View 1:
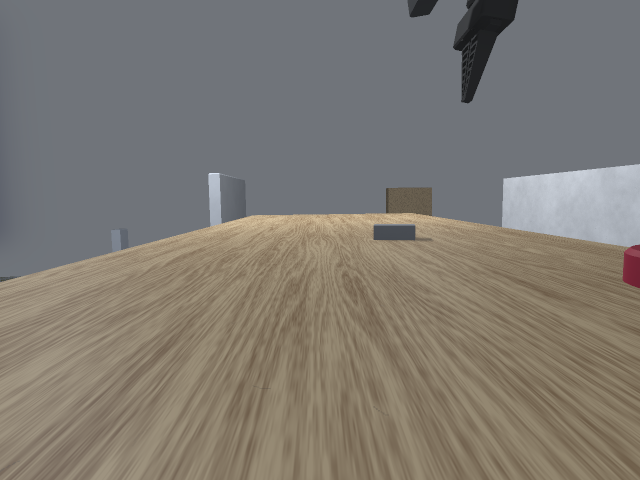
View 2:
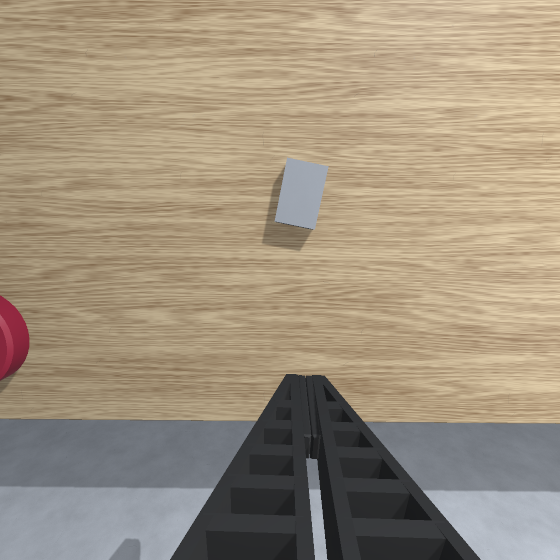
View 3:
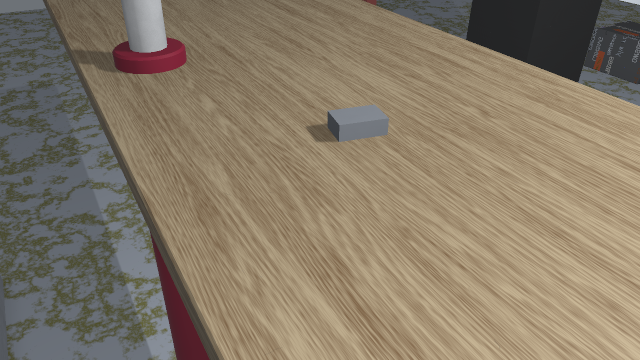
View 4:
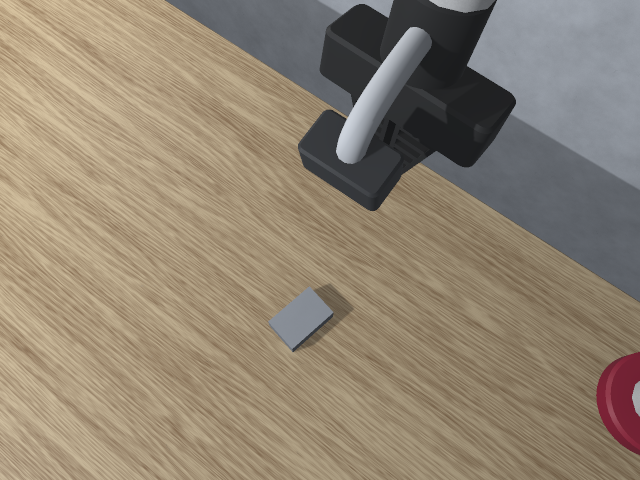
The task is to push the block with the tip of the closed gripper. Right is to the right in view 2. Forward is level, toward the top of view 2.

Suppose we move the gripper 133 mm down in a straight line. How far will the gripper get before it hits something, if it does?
All the way
